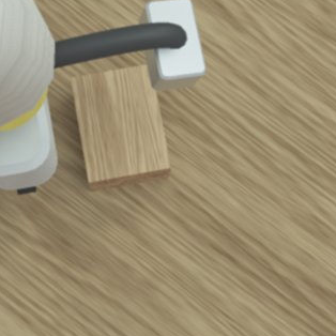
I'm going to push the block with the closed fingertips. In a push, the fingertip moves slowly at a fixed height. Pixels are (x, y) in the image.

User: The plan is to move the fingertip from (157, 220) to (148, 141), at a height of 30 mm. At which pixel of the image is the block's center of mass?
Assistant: (120, 128)

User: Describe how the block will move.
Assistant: It slides, and turns counterclockwise by about 10° (seen from above).
